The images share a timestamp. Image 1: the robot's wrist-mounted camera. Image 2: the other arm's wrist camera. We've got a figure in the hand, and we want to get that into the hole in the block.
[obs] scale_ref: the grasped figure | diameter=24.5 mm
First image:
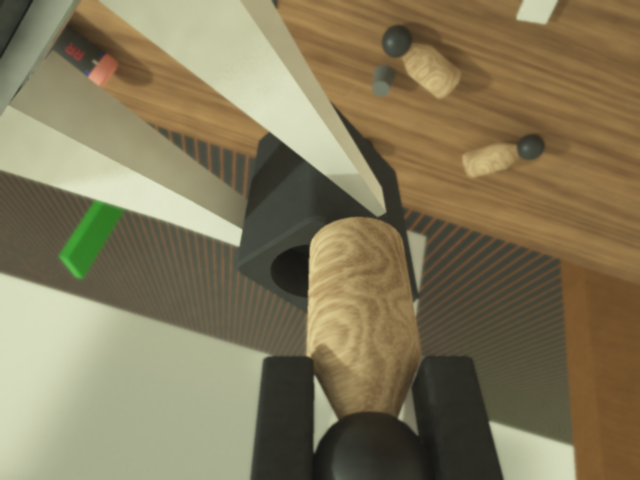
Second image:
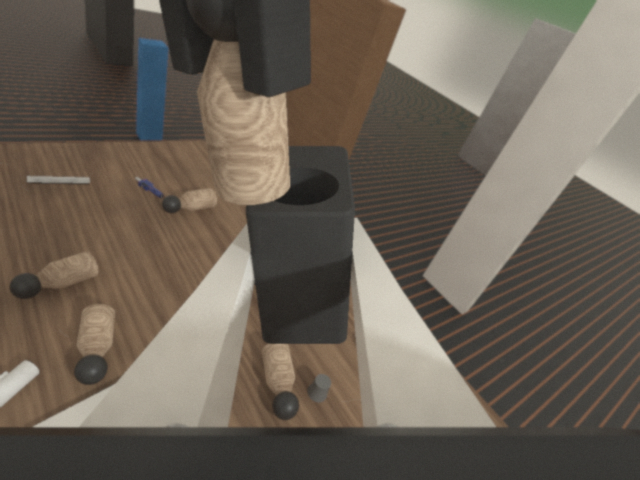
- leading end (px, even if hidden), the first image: (356, 248)
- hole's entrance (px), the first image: (314, 273)
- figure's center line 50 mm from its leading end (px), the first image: (370, 454)
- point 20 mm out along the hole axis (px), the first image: (313, 336)
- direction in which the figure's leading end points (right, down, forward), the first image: [0.01, -0.74, 0.67]
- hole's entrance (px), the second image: (300, 185)
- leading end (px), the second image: (253, 186)
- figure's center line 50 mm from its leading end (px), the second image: (232, 12)
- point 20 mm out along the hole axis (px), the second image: (298, 126)
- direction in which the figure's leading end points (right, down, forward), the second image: [0.00, 0.80, 0.60]
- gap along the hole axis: 0 mm
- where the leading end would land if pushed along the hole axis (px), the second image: (253, 186)
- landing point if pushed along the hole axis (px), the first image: (356, 248)
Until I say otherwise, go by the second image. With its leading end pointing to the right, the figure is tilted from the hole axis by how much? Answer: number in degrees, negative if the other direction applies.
0
